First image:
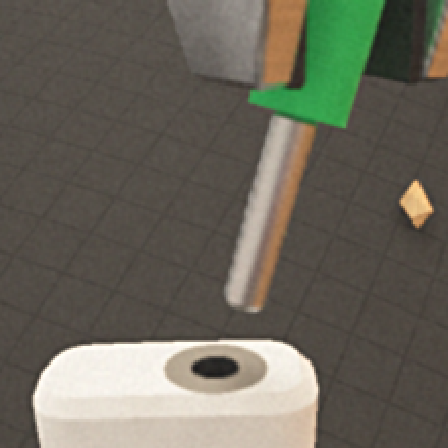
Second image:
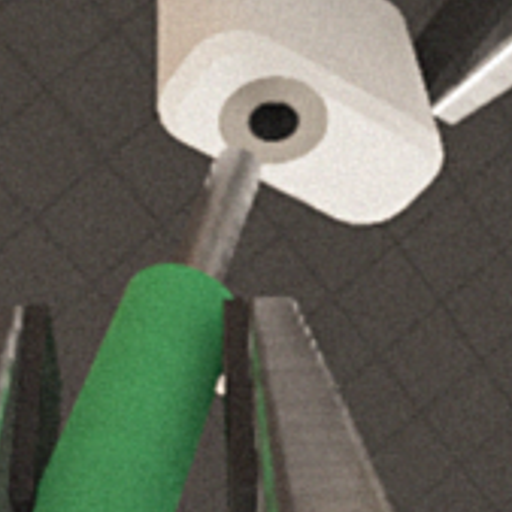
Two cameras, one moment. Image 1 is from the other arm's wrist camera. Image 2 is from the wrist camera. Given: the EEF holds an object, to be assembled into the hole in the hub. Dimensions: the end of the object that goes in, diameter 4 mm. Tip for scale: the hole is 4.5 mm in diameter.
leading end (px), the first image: x=242, y=306
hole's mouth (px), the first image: x=215, y=367
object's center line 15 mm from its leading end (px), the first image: x=287, y=147
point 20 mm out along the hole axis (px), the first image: x=211, y=152
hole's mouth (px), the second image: x=273, y=121
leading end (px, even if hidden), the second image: x=239, y=163
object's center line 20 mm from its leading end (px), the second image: x=174, y=328
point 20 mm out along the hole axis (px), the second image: x=293, y=287
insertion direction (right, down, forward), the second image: [-0.01, -0.76, 0.65]
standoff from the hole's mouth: 5.3 mm
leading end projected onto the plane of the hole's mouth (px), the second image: x=236, y=124
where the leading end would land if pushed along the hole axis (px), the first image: x=242, y=357
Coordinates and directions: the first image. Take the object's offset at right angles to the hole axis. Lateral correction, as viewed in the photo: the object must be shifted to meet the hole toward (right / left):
Left
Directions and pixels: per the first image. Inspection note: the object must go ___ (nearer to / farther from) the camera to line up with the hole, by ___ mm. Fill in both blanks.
Nearer to, 2.0 mm
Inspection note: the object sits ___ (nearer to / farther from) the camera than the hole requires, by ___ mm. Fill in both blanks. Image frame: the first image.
Farther from, 2.0 mm
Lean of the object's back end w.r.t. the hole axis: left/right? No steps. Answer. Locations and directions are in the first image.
right
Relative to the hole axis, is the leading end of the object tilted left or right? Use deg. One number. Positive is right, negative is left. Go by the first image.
-15
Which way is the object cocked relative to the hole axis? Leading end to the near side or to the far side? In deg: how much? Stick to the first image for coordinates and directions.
7° to the near side
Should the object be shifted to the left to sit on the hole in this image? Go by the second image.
No
